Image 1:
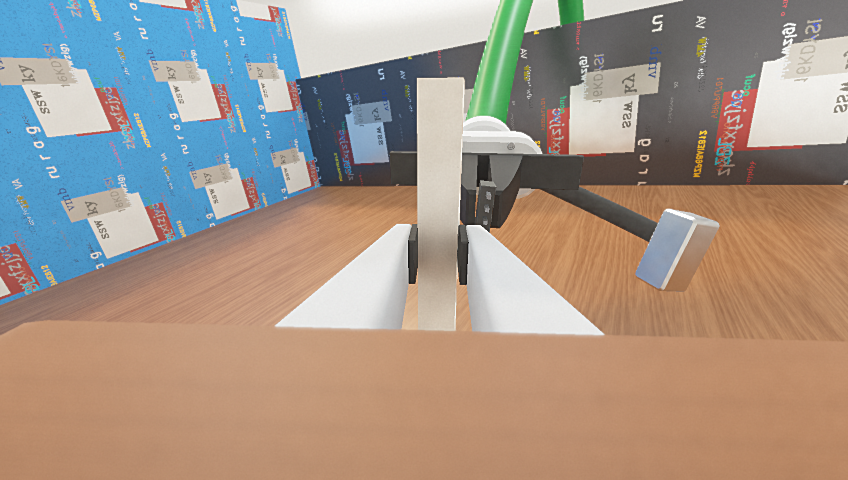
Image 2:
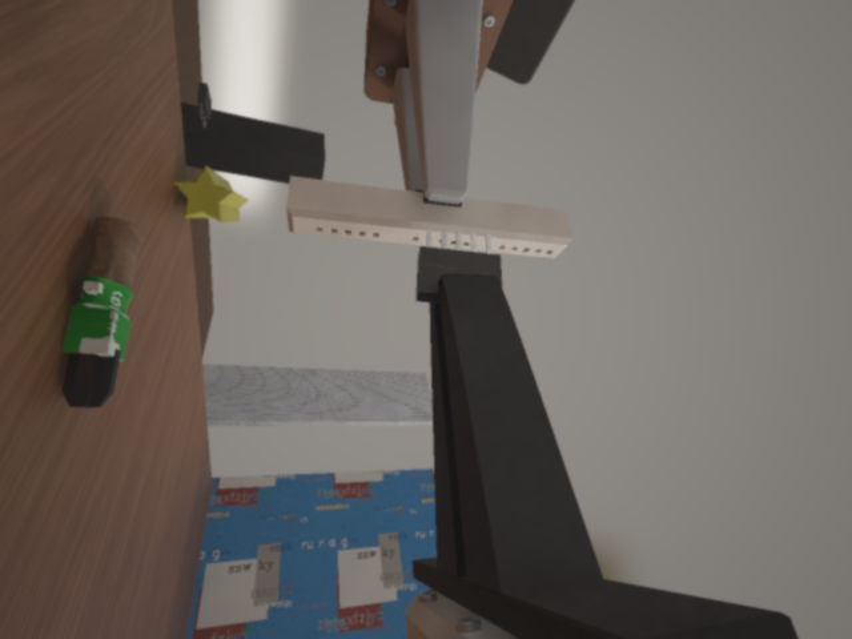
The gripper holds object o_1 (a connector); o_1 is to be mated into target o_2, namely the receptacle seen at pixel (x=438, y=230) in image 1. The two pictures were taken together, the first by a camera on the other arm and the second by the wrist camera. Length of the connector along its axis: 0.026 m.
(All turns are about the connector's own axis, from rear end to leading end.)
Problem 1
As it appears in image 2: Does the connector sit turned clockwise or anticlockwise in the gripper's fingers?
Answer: anticlockwise

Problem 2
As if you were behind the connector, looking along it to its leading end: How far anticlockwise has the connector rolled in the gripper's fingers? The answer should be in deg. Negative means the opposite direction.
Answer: 4
